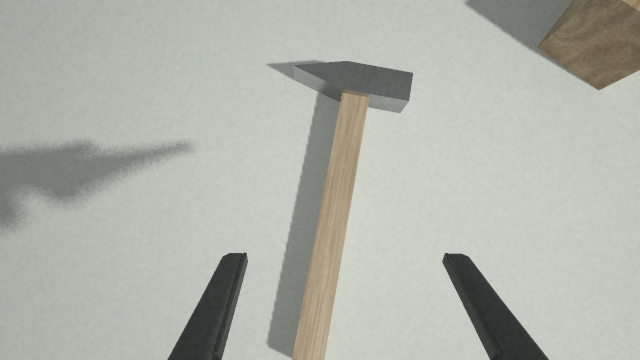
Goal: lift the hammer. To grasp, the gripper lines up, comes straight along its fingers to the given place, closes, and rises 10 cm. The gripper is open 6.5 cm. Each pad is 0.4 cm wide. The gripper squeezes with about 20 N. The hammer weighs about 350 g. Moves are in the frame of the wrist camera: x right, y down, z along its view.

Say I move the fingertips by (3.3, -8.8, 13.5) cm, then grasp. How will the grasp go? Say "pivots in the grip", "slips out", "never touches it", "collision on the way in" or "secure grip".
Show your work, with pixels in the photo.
Open fingertips: (331, 100) and (413, 101)
Their height above the table: 1.3 cm
Way in: clear.
The fingers overlap it by 0.9 cm from their tips.
Width at the pads: 5.2 cm
Once gripped, the pads press on it about 10° from head-on.
Weight: about 350 g
Center of mass: (357, 102)
The pads can hold that.
Answer: secure grip
